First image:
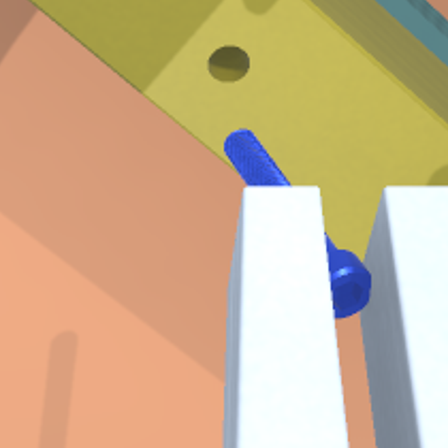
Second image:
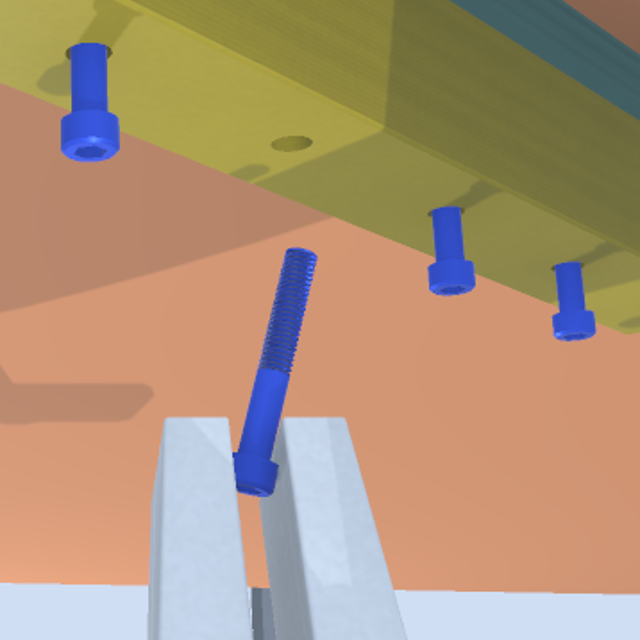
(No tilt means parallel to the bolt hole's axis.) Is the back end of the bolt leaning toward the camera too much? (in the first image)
No
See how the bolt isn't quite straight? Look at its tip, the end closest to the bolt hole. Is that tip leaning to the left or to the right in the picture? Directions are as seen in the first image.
Left
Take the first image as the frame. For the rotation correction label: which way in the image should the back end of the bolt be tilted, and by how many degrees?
Left, 15°
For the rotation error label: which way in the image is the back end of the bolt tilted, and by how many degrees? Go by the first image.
Right, 15°
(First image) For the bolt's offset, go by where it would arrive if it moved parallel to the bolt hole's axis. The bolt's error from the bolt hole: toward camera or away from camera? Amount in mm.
Away from camera, 1 mm.
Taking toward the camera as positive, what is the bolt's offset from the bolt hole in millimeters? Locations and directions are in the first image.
-1 mm
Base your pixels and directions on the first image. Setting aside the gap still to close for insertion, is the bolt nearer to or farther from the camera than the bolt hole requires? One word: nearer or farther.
farther
